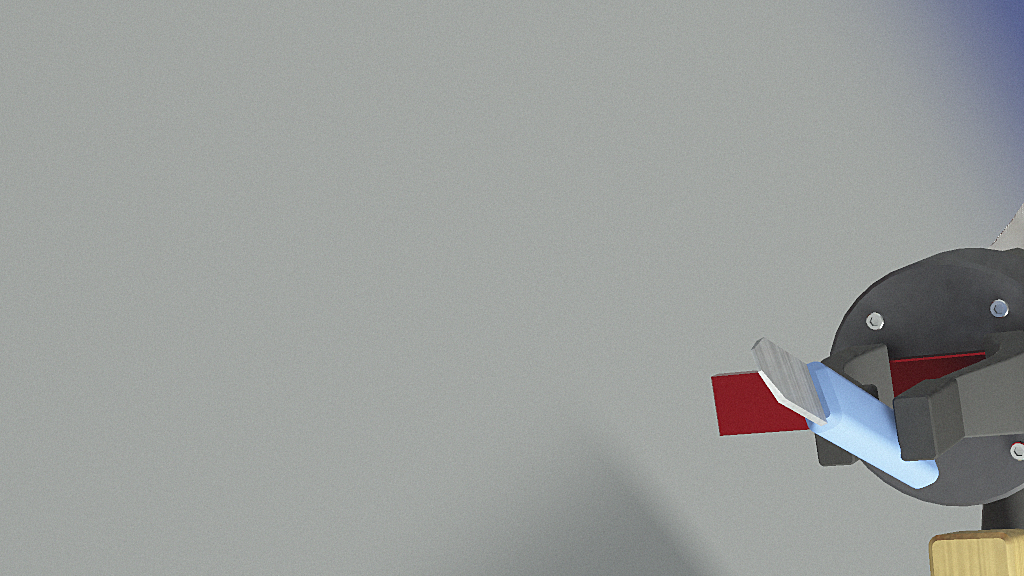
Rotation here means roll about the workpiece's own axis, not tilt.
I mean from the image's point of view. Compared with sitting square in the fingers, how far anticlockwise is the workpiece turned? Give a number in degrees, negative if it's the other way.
20
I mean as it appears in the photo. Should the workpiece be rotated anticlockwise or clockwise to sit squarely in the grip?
clockwise
